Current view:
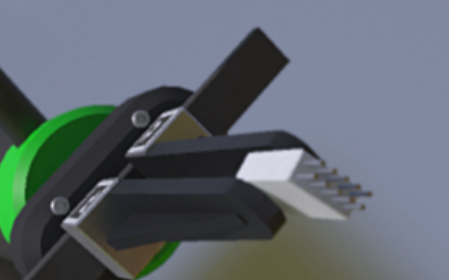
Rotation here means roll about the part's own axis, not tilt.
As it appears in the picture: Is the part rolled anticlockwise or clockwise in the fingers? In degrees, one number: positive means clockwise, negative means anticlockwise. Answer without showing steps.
-13
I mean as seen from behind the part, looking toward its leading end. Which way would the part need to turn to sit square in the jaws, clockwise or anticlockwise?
anticlockwise
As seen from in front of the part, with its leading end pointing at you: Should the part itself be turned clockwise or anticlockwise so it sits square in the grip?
clockwise
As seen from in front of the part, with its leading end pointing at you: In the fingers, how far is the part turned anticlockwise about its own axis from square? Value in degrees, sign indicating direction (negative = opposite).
13
